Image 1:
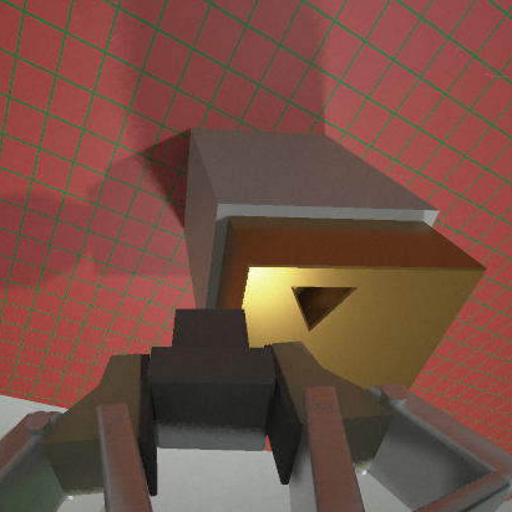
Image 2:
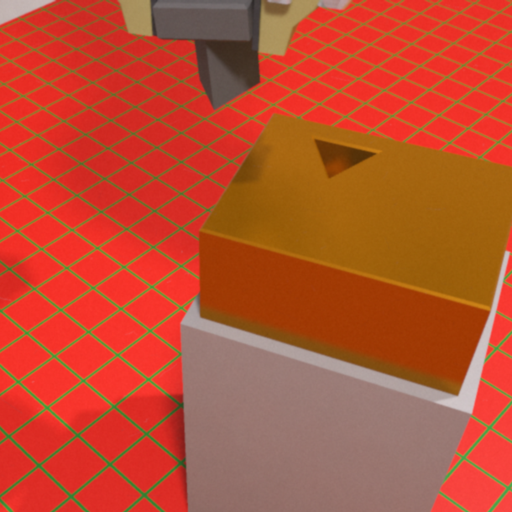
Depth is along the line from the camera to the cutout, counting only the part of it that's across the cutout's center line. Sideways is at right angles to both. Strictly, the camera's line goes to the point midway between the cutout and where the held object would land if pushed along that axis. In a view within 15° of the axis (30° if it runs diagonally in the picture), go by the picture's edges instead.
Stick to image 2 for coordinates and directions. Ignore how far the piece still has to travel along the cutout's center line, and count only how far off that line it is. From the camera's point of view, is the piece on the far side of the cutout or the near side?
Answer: The far side

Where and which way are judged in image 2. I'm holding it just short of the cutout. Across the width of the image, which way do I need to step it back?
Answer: To the right.

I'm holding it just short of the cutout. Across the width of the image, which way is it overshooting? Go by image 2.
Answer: To the left.

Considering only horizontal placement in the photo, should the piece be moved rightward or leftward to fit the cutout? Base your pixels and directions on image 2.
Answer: It should be moved rightward.

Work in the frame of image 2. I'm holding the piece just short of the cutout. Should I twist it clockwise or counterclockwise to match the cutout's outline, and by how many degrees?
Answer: Clockwise, 6 degrees.

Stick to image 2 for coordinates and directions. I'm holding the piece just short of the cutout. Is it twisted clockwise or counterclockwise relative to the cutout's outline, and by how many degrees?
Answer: Counterclockwise, 6 degrees.

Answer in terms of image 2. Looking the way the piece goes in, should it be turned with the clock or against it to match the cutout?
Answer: With it

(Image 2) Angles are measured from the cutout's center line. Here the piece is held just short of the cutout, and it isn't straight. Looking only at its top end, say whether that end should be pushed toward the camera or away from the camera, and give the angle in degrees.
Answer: Toward the camera, 2°

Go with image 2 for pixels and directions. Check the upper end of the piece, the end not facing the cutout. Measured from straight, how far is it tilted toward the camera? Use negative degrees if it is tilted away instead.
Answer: -2°

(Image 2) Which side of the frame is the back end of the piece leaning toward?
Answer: Left

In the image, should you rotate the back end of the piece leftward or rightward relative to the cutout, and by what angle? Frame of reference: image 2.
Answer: Rightward, 7°

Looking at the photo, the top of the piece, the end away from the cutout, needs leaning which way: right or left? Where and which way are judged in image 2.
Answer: right
